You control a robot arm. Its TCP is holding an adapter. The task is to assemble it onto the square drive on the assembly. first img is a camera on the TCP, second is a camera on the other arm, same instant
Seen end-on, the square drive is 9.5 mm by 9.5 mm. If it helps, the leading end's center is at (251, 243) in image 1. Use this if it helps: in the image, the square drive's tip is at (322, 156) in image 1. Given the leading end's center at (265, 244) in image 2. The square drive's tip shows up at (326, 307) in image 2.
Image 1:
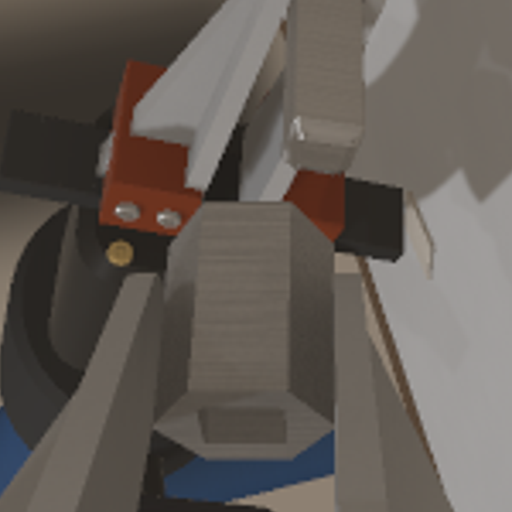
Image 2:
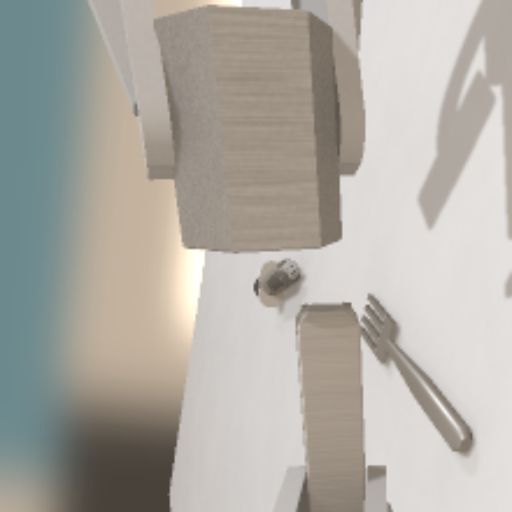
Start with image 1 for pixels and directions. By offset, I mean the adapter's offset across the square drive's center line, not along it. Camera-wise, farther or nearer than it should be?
Farther

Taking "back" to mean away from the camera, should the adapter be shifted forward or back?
forward

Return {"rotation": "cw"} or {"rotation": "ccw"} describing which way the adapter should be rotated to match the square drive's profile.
{"rotation": "cw"}

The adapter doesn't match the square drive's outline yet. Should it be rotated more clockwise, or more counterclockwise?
It should be rotated more clockwise.

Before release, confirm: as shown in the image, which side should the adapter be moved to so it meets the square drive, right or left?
Right

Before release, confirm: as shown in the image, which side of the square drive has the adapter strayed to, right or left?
Left

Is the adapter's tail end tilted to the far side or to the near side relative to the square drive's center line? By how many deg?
near side, 2 deg

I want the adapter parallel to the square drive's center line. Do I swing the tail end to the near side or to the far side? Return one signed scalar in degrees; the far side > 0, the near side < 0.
2

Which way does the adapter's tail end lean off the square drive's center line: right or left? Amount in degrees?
0 deg
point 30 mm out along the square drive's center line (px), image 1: (322, 363)
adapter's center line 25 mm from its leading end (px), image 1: (243, 422)
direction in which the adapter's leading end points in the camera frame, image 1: [0.01, -0.82, 0.57]
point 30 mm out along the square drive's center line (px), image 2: (314, 83)
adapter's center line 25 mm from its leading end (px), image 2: (247, 29)
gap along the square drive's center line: 10 mm
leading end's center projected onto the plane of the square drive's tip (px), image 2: (272, 320)
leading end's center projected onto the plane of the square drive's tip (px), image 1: (255, 179)

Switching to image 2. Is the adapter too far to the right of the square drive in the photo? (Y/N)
N

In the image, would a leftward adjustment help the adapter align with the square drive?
No
